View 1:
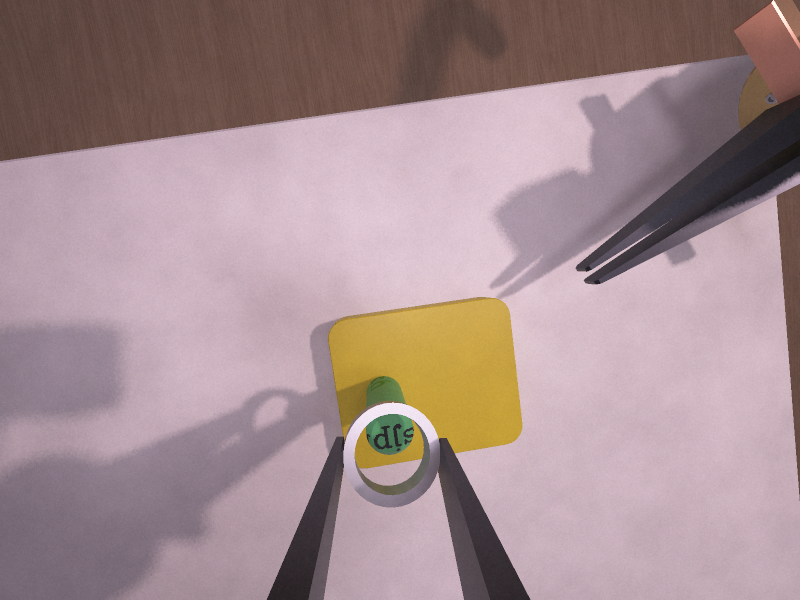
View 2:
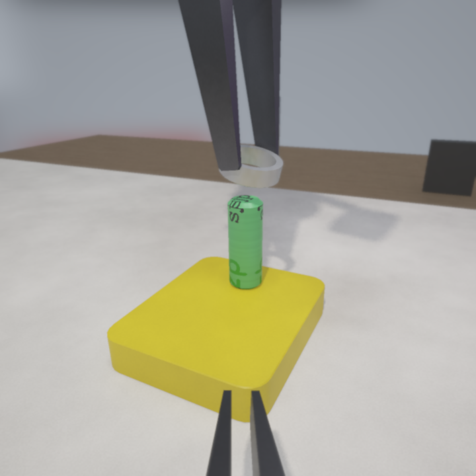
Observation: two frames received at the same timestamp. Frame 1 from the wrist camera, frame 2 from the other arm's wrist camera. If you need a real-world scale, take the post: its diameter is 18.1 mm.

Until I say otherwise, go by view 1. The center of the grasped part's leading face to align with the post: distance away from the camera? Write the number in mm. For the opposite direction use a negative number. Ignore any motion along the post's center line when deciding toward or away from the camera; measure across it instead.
1.6
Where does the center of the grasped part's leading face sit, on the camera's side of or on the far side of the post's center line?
camera's side
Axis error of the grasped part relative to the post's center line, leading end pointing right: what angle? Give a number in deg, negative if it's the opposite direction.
-5.3
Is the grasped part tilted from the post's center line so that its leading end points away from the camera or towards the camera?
away
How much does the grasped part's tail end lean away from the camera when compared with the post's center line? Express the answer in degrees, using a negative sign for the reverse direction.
-14.9
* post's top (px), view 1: (390,434)
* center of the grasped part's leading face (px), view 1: (389,447)
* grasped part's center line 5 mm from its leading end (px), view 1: (391,450)
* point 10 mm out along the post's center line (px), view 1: (392,447)
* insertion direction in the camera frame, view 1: [-0.07, -0.07, 1.00]
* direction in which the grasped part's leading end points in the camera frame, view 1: [-0.12, 0.20, 0.97]
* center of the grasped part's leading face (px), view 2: (248,173)
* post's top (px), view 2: (245,199)
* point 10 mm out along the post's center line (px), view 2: (245,179)
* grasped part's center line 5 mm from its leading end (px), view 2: (250,164)
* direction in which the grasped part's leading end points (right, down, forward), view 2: [-0.18, 0.82, 0.55]
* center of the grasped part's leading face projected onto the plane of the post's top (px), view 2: (249,198)
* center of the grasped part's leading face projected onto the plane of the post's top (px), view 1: (386,430)
